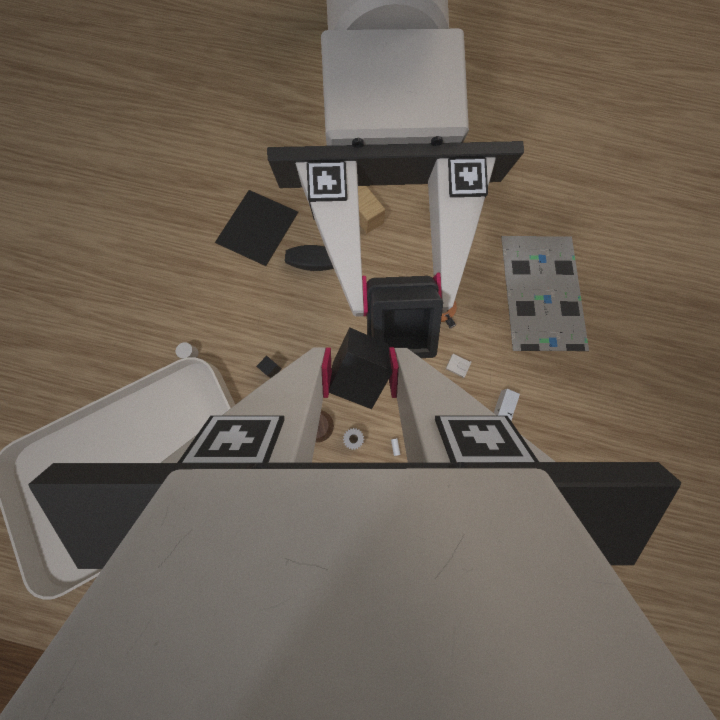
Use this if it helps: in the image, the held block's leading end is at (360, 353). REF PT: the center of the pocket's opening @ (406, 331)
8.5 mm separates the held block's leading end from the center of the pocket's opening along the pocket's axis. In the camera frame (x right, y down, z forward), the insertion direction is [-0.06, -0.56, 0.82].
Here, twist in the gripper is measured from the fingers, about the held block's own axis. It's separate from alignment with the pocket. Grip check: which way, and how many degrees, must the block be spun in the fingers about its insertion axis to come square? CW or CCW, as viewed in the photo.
CCW 25°
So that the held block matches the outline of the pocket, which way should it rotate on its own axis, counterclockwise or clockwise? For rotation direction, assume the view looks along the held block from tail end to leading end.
counterclockwise
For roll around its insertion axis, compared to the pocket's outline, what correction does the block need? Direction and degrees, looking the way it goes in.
Counterclockwise 27°
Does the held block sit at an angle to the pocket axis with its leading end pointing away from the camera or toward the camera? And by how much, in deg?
away, 9°
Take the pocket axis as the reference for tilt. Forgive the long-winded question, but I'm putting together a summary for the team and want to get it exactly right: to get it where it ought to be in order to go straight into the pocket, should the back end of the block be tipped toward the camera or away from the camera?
Away
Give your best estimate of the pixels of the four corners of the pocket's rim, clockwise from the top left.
(384, 312), (431, 310), (427, 349), (384, 351)
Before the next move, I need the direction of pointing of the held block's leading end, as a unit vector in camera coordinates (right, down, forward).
[-0.01, -0.44, 0.90]
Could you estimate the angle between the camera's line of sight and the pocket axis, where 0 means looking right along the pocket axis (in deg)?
31°
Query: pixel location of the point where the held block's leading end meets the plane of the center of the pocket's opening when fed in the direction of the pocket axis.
(359, 342)
